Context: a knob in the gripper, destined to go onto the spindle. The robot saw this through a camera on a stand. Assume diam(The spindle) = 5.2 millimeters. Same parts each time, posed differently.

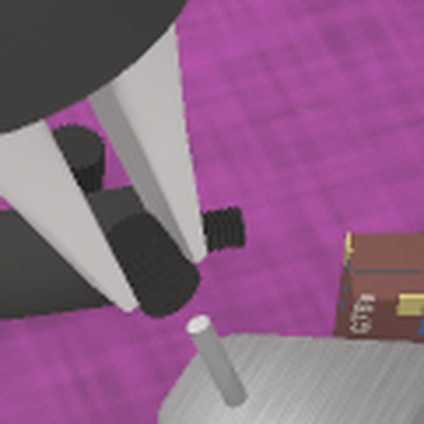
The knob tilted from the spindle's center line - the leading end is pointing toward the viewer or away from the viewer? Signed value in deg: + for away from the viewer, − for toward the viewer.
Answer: 2

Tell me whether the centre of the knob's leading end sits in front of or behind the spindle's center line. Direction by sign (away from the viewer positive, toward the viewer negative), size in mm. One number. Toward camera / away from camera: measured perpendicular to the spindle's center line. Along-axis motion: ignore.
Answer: 3.3

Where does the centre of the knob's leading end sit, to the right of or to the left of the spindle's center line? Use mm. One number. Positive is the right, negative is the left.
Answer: -1.8

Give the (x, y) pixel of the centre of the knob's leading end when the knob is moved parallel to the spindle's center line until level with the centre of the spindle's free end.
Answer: (186, 320)

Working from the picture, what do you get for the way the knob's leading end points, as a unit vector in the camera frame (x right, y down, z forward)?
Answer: [0.53, 0.61, 0.59]

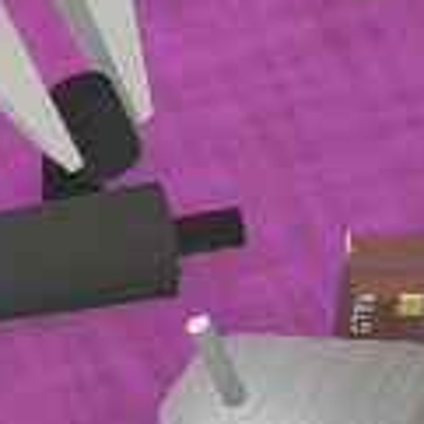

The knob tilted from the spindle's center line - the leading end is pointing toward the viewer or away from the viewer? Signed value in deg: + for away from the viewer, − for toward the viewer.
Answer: 2

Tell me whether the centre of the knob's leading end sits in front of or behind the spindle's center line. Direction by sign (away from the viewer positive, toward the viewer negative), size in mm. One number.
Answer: -0.8

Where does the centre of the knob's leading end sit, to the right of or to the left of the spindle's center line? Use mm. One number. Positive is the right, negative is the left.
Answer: -0.8

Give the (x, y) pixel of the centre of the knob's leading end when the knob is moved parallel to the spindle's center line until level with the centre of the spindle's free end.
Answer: (195, 327)

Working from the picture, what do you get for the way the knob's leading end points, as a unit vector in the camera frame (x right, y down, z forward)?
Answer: [0.36, 0.71, 0.60]

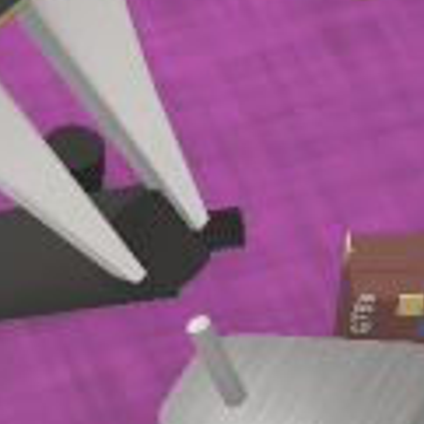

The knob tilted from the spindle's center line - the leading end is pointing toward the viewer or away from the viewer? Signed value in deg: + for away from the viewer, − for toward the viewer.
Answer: -17

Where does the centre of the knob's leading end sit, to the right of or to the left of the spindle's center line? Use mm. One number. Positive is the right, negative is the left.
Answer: 1.7

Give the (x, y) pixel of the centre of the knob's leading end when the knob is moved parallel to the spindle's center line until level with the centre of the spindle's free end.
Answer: (206, 321)

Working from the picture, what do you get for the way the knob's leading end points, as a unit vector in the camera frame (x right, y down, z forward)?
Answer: [0.59, 0.74, 0.31]

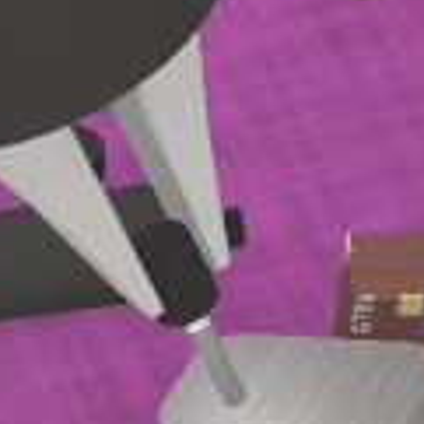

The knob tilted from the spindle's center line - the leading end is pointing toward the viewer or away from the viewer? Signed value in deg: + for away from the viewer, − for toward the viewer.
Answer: 0

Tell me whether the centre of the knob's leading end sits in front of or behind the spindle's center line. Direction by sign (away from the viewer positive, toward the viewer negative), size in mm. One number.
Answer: 0.1

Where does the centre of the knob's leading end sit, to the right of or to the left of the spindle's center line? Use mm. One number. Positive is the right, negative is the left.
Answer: 0.0

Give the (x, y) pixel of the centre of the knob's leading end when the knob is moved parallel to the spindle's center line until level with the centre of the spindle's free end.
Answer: (197, 324)

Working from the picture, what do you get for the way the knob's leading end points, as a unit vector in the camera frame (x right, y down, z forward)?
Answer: [0.39, 0.72, 0.58]

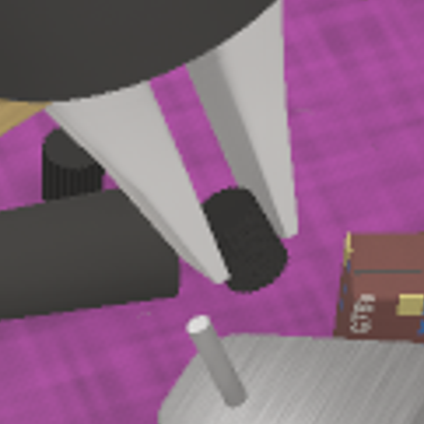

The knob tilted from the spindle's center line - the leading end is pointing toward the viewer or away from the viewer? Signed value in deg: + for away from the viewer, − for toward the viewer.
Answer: 1

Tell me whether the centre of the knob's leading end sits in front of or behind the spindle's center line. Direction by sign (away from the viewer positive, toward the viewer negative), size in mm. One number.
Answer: 3.5

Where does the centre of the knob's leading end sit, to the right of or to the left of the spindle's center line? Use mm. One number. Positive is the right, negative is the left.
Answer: 16.3

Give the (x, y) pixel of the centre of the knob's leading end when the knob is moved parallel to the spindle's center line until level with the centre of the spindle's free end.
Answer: (263, 280)

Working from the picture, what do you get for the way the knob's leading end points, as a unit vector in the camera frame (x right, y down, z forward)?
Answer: [0.45, 0.67, 0.59]
